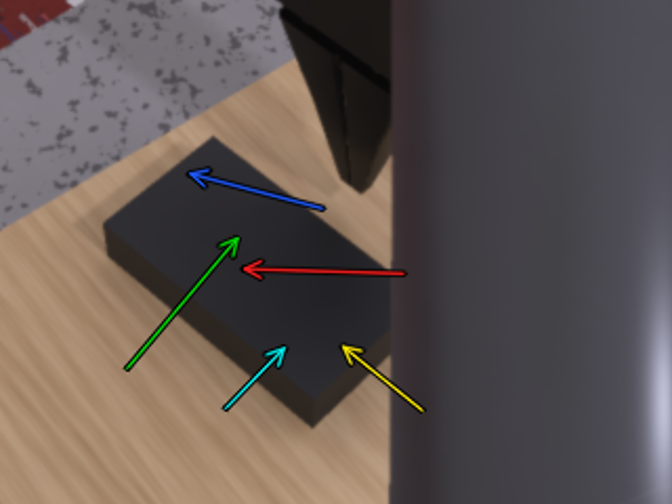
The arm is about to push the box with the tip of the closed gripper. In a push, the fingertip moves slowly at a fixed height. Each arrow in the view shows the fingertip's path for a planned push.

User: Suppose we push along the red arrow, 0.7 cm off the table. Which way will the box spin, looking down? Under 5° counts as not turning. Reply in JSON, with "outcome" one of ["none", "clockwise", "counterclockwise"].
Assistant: {"outcome": "none"}
